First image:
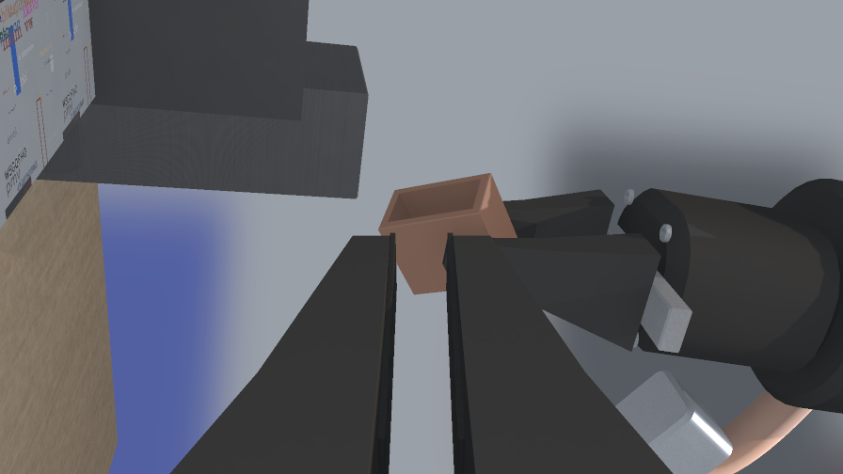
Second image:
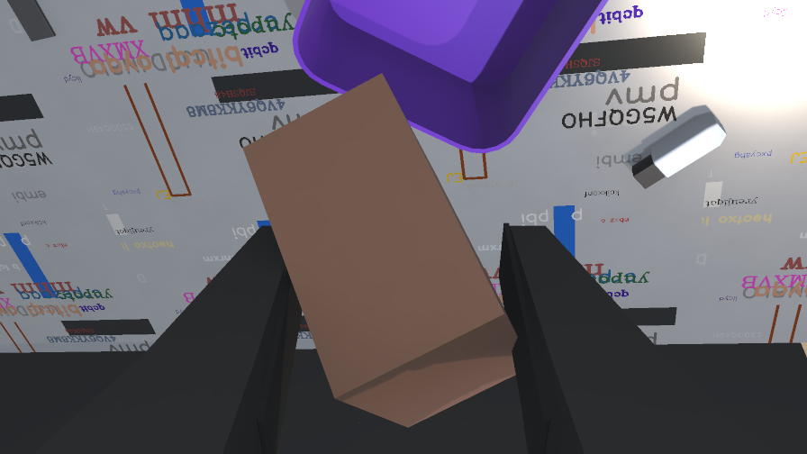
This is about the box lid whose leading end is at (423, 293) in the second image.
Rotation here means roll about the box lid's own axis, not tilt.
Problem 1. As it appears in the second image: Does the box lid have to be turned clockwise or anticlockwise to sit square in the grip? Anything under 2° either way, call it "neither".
Clockwise

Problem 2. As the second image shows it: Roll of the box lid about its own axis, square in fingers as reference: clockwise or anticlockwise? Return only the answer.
Anticlockwise

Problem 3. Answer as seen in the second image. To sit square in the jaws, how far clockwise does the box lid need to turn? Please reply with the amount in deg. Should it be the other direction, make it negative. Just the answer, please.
23.2

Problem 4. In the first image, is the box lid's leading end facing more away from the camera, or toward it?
Toward

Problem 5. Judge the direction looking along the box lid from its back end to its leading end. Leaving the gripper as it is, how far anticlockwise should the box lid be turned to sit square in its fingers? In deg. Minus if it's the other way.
-23.2
